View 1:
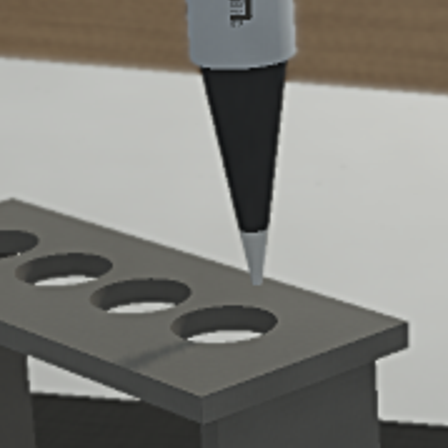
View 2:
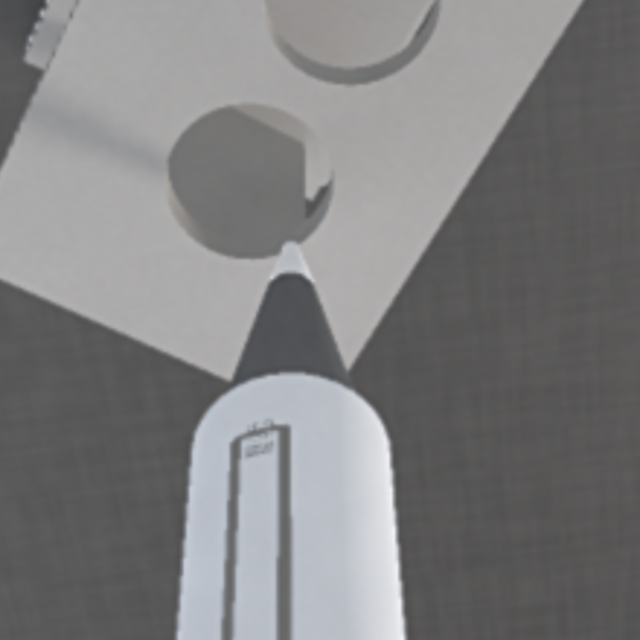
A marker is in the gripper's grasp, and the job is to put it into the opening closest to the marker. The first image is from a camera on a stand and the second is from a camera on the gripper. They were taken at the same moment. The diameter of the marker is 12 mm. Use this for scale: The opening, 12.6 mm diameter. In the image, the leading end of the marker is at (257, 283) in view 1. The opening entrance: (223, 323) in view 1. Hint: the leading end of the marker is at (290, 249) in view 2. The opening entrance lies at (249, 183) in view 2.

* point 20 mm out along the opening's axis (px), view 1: (212, 160)
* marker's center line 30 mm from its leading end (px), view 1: (241, 33)
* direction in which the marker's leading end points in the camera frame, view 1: [0.10, 0.94, 0.33]
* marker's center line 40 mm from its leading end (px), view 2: (290, 585)
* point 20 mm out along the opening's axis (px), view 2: (243, 317)
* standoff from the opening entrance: 4.2 mm
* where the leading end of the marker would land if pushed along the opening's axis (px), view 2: (290, 223)
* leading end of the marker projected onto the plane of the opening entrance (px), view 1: (259, 316)

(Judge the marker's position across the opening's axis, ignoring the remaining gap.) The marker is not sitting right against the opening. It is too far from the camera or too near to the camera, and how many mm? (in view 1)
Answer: Too far from the camera, by 1.6 mm.

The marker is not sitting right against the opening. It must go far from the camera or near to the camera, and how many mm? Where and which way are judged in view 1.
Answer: Near to the camera, by 1.6 mm.

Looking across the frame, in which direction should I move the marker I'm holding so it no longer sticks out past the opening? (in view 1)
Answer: To the left.
